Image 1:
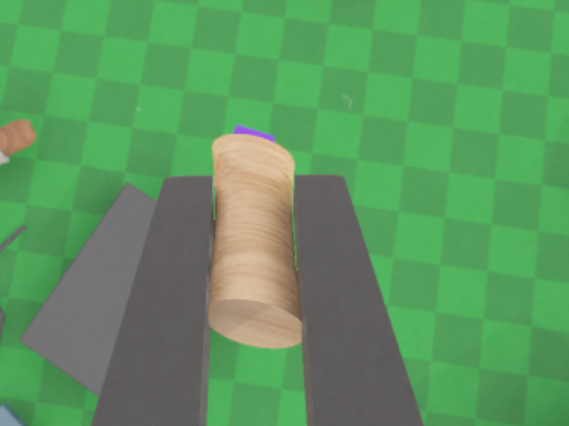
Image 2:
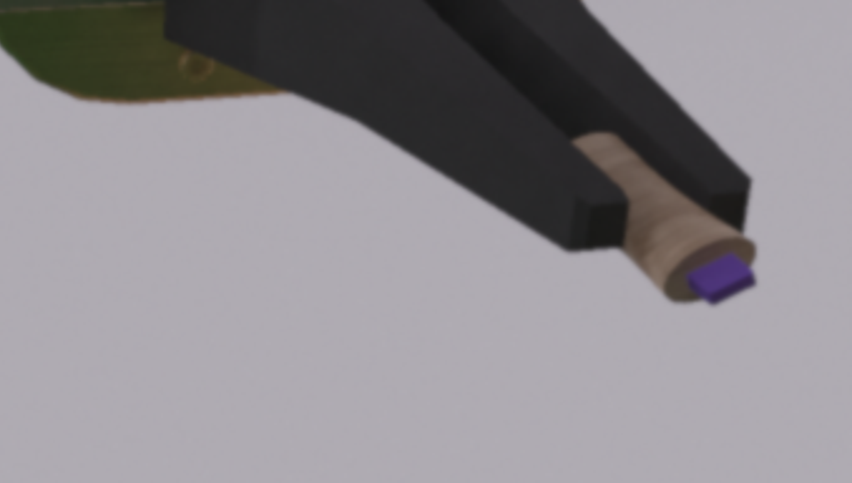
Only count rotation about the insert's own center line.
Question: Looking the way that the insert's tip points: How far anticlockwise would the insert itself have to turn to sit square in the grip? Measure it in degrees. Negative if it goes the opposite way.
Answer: 21
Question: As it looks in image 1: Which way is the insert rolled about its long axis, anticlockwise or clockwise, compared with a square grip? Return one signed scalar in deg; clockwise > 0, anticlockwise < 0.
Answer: 21
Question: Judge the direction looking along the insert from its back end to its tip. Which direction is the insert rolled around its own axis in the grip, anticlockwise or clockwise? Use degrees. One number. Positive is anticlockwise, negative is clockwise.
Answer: -21
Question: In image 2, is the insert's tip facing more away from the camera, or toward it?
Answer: Toward
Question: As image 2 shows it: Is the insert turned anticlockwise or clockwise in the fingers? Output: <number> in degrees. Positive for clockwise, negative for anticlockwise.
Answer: -21
